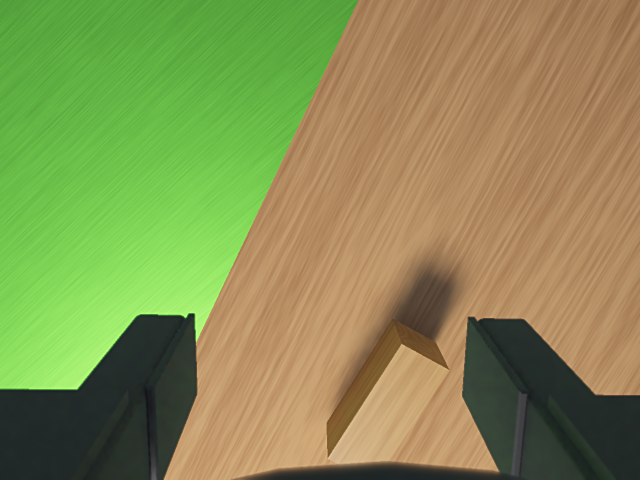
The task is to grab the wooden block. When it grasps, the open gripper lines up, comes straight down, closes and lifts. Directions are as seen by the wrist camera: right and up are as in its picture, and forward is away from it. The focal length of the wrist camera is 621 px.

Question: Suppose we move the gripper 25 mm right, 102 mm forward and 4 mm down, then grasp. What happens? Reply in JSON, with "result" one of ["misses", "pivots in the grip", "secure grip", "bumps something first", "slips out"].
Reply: {"result": "slips out"}

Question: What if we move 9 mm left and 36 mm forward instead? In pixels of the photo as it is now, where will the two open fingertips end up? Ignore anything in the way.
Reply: (189, 329) and (399, 331)

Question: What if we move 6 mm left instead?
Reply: (167, 353) and (435, 356)

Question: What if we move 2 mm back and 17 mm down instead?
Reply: (195, 439) and (466, 442)

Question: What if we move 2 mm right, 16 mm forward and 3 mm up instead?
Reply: (220, 330) and (459, 332)

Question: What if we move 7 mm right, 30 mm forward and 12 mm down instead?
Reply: (245, 377) and (462, 379)

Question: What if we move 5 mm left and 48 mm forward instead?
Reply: (214, 323) and (409, 325)

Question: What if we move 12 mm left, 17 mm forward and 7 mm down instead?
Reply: (158, 371) and (395, 374)
